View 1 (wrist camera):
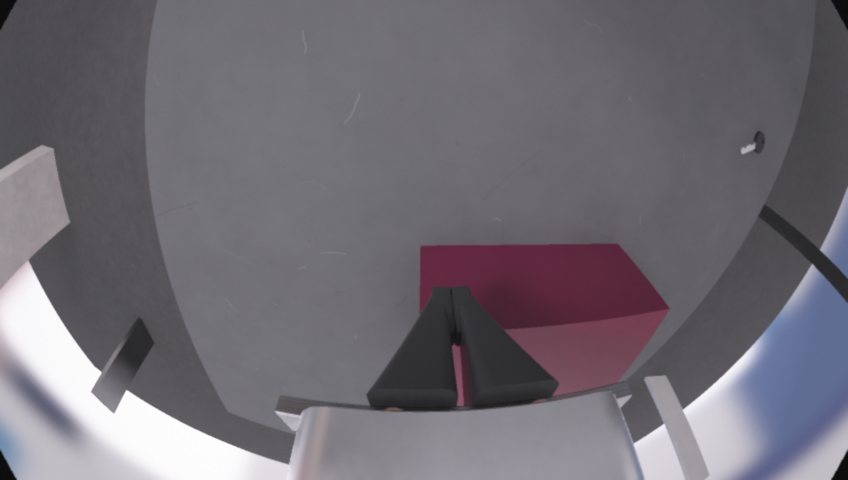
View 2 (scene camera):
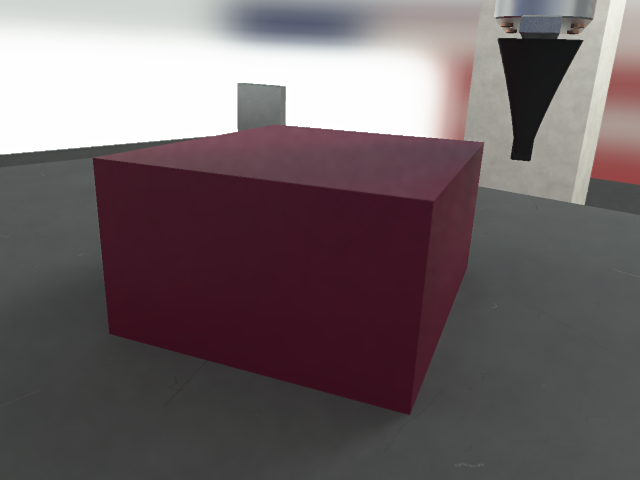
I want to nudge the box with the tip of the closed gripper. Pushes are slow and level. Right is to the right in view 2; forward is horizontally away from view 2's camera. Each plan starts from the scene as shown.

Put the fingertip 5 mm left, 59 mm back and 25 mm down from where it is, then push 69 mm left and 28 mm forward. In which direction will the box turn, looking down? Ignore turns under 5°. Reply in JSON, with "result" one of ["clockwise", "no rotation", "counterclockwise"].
{"result": "no rotation"}

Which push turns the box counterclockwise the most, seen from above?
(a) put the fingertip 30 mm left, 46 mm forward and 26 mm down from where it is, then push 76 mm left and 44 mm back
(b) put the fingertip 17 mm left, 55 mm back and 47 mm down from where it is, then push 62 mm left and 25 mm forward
(a)
